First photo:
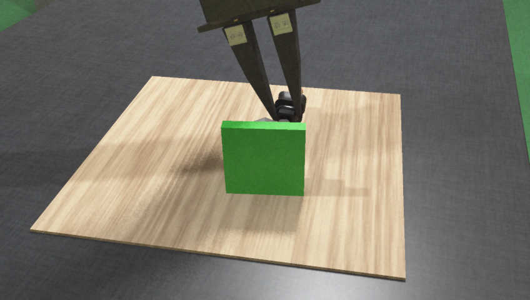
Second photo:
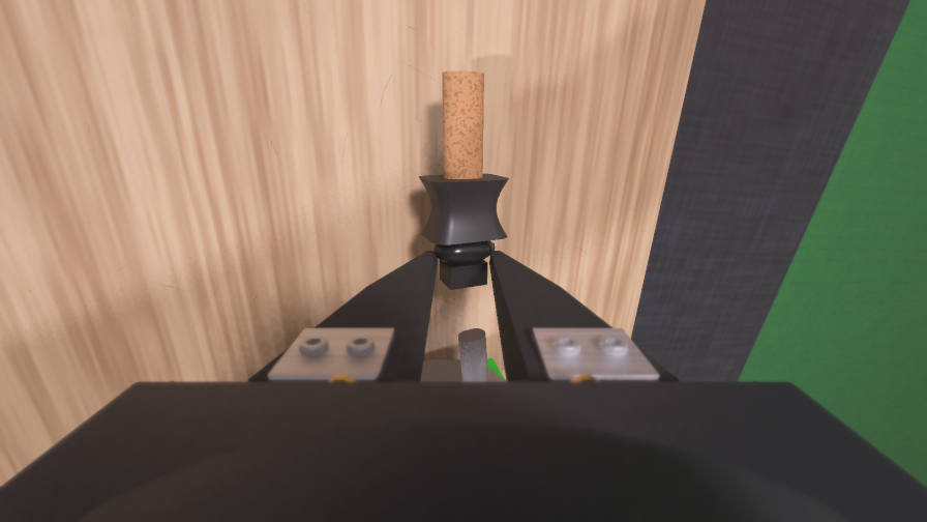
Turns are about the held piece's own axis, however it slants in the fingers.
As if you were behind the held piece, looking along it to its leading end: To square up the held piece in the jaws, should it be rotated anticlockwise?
No
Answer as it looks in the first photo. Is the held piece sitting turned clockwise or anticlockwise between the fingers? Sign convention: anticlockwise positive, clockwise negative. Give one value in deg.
-22
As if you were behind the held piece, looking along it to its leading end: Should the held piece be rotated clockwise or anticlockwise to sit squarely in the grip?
Clockwise
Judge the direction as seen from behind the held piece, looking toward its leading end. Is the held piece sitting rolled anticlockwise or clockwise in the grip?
Anticlockwise
